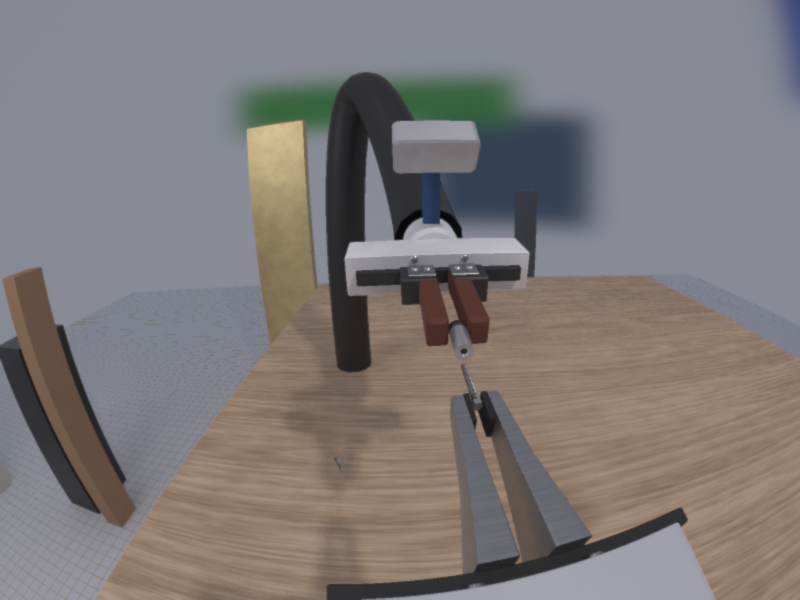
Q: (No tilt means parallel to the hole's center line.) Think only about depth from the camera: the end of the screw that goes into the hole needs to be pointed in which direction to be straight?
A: Away from the camera

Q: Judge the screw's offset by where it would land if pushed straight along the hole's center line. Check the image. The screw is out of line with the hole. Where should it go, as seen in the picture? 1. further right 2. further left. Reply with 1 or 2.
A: 1

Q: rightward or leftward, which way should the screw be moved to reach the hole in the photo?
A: rightward

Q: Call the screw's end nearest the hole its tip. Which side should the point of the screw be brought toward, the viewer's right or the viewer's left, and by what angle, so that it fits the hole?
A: The viewer's right, 2°

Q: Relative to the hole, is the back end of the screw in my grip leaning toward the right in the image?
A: Yes

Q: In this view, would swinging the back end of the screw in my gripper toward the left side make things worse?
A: No
